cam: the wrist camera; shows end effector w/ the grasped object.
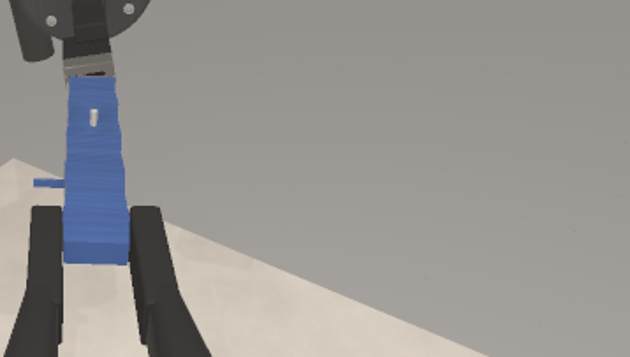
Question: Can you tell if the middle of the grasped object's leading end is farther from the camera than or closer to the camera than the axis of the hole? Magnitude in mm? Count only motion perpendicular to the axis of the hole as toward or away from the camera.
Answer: closer, 4.8 mm
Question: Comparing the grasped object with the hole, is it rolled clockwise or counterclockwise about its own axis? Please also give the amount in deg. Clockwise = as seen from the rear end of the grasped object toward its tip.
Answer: clockwise, 10°
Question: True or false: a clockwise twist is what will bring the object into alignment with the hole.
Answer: False
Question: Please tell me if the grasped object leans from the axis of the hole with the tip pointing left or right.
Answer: right
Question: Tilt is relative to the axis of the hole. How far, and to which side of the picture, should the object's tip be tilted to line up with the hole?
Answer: 2° to the left
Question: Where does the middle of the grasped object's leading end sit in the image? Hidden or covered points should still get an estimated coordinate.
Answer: x=91, y=77
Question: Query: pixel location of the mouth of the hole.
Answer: x=89, y=77
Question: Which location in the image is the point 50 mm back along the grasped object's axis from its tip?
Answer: x=94, y=183
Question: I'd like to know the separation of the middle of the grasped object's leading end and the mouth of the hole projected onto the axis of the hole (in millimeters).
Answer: 9.6 mm
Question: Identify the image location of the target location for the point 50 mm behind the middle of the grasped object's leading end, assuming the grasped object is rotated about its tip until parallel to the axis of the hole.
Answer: x=102, y=180
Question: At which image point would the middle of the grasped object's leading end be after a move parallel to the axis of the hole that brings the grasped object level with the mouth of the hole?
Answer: x=90, y=63
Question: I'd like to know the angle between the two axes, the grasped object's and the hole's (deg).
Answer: 2°
